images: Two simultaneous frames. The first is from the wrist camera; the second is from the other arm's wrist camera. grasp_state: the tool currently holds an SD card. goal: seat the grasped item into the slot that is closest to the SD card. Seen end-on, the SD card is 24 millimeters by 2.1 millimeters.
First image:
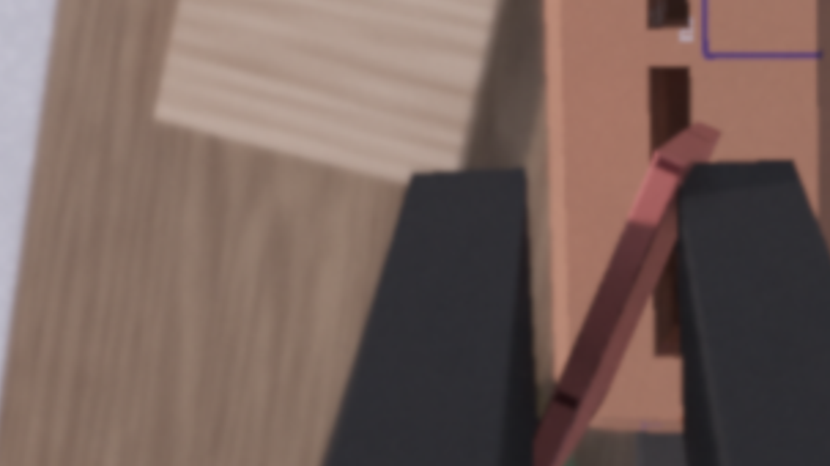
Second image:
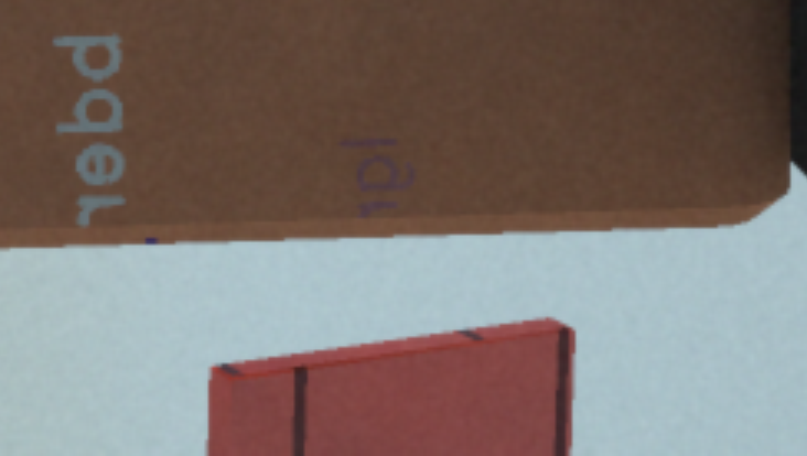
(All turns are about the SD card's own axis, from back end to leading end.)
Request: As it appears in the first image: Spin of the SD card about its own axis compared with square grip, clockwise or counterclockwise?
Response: clockwise
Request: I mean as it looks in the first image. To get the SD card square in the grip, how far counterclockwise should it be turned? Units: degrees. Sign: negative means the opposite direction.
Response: 25.3
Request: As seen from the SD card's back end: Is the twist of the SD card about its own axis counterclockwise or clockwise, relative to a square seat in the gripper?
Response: clockwise
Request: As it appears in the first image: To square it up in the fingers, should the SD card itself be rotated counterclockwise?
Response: yes
